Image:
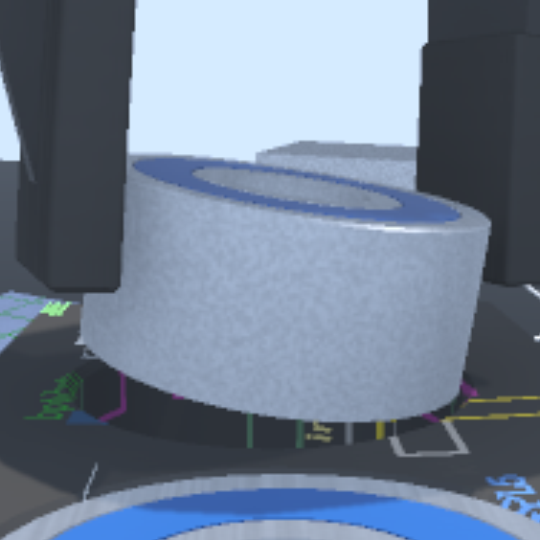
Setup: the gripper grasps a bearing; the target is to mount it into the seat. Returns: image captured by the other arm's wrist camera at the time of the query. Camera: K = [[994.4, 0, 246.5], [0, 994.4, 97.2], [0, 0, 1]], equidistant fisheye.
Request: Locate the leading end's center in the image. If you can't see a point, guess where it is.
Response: (271, 350)
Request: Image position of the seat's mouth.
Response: (269, 380)
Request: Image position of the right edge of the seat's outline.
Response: (460, 377)
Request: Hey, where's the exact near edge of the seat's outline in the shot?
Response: (269, 444)
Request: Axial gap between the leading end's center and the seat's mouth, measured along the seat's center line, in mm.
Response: 3 mm
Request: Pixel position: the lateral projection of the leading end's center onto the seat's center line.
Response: (269, 351)
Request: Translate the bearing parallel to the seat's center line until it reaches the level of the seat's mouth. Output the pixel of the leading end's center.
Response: (270, 380)
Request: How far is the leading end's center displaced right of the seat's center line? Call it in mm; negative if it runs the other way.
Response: 0
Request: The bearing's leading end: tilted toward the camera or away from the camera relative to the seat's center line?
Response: Away
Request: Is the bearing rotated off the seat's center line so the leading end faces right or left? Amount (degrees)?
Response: 8.7 deg left
